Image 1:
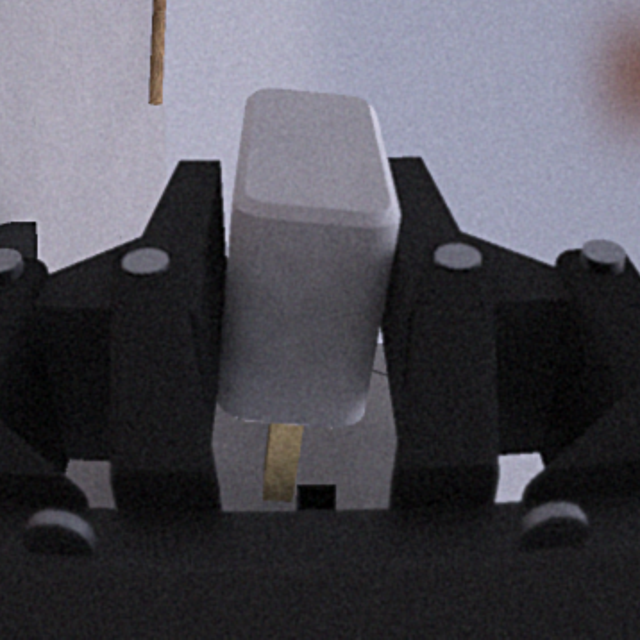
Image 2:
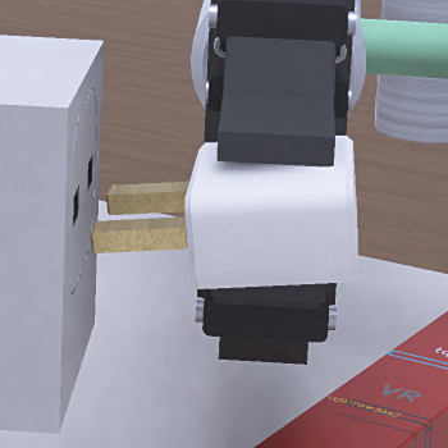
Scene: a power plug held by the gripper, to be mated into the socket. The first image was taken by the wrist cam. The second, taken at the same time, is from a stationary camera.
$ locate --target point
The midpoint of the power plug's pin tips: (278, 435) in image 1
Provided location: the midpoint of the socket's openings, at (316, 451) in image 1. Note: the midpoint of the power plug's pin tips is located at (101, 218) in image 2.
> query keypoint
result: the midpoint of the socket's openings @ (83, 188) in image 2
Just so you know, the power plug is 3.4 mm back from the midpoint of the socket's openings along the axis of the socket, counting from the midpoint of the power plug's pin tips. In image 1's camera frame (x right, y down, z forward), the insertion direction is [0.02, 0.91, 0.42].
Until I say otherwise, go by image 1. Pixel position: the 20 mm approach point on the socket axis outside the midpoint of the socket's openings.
(315, 345)
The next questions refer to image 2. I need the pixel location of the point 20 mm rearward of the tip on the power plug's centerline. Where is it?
(209, 212)
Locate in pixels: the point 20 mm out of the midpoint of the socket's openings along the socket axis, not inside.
(192, 195)
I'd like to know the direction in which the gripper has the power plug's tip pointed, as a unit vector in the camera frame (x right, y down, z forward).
[-0.99, 0.05, 0.09]
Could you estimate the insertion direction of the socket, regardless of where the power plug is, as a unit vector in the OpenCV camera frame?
[-1.00, -0.06, 0.04]
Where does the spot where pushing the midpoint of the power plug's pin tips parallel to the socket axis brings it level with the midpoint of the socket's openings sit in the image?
(82, 217)
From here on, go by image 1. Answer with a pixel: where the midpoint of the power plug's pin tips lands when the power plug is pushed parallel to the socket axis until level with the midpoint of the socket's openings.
(278, 452)
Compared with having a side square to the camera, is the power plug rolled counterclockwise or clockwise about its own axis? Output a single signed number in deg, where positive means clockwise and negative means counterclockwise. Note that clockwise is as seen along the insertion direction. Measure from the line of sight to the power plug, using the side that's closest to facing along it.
-4
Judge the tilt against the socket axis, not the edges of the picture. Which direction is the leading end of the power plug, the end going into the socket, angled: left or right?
left
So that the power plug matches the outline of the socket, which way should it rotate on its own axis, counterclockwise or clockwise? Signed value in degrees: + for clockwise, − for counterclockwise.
1
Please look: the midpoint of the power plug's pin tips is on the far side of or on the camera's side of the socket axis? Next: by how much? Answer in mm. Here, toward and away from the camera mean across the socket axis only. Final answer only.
0 mm
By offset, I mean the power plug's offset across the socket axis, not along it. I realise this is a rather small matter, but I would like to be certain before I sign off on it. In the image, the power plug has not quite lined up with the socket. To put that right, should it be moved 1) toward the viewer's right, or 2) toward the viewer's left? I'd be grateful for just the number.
1
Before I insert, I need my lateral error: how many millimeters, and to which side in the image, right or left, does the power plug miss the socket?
6 mm, left
